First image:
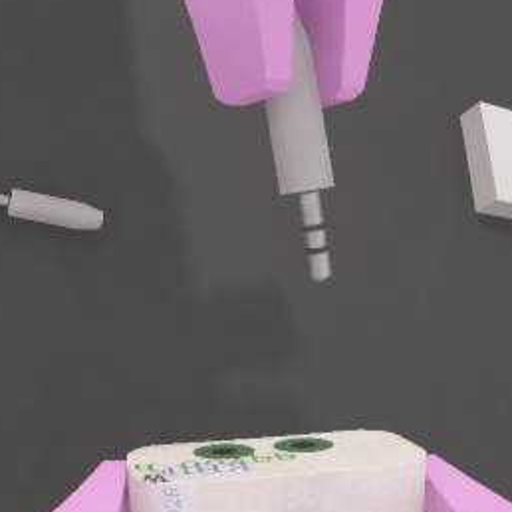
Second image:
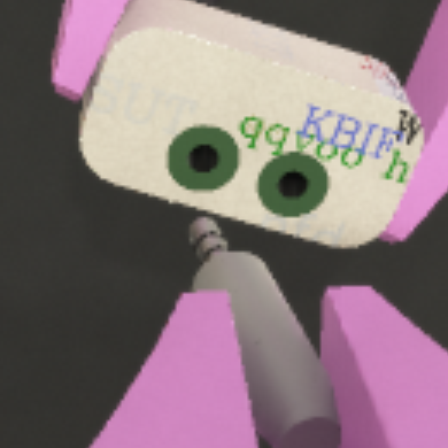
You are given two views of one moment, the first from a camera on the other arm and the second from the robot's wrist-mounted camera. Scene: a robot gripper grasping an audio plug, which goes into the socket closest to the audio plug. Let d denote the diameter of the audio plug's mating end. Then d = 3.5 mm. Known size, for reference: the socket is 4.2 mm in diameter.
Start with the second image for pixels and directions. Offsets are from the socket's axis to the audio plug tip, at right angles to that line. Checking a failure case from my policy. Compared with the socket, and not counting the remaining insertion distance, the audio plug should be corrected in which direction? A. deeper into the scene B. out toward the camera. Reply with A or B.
A

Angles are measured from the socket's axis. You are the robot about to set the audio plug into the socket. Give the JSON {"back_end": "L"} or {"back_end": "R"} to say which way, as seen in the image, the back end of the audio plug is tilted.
{"back_end": "R"}

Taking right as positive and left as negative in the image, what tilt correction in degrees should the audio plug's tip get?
9°
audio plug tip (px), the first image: [321, 279]
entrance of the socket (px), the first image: [303, 445]
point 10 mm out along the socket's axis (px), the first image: [302, 384]
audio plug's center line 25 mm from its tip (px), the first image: [295, 119]
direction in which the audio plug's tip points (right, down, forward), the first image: [0.17, 0.98, 0.10]
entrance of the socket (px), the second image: [203, 158]
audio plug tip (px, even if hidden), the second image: [201, 229]
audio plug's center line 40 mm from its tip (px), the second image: [301, 423]
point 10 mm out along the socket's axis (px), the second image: [207, 191]
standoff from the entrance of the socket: 26.6 mm
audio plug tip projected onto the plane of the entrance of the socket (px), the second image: [190, 137]
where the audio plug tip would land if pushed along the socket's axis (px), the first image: [323, 447]

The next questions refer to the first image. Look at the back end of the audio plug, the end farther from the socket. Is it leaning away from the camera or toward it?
Toward it
